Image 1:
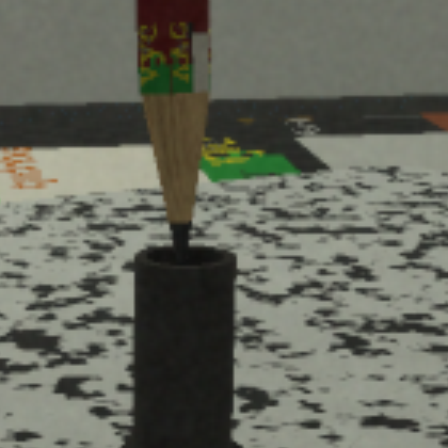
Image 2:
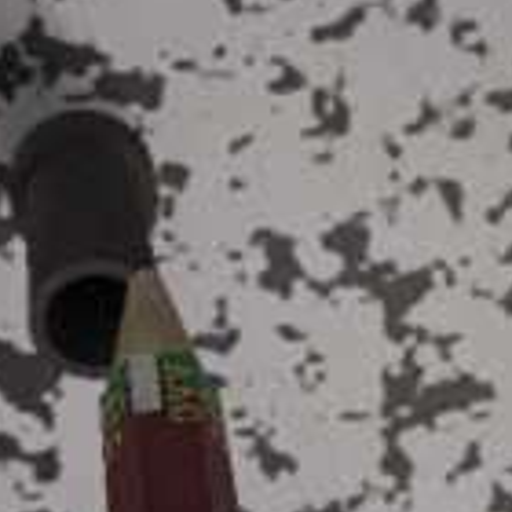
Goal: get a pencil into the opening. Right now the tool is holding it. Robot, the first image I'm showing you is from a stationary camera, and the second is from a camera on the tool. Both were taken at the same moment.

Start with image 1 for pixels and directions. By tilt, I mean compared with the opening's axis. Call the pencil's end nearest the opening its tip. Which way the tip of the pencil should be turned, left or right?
It should be turned to the left.

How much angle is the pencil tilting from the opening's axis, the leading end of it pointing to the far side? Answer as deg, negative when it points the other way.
-7

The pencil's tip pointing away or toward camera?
toward

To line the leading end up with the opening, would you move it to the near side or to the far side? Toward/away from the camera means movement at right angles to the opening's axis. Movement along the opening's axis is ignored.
Far side

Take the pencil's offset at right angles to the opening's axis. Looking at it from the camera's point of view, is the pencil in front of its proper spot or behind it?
front
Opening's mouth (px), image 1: (185, 256)
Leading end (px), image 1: (181, 263)
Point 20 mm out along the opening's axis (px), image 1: (187, 117)
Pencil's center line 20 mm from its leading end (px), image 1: (176, 118)
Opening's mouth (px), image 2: (96, 321)
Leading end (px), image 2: (142, 249)
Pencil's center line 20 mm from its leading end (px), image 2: (156, 370)
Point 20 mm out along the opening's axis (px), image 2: (106, 424)
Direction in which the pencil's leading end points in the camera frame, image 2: [-0.09, -0.59, 0.80]
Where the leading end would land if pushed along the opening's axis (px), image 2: (141, 243)
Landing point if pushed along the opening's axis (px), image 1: (181, 273)

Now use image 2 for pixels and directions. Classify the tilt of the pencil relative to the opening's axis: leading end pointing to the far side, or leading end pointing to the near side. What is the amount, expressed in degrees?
Near side, 8°
